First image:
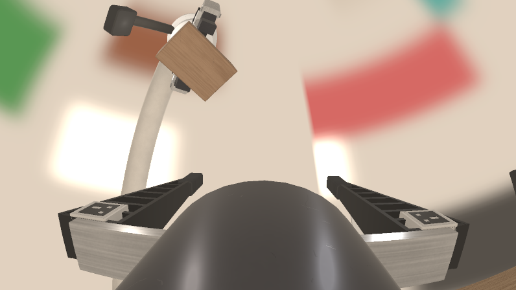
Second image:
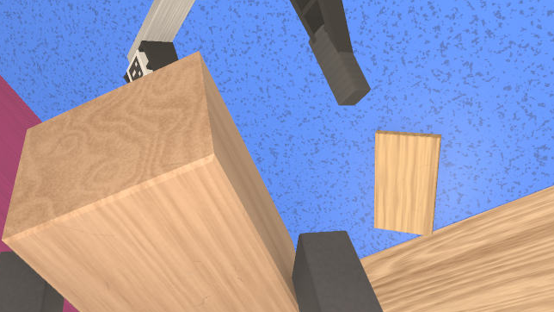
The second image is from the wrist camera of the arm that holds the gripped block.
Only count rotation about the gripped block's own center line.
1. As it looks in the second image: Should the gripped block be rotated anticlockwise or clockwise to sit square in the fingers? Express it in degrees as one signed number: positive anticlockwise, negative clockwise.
-23.8
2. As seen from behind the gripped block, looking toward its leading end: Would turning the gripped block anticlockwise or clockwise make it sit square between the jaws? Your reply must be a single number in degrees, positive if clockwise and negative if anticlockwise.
23.8
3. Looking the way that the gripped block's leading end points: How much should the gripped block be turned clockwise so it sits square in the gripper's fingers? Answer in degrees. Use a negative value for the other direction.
23.8
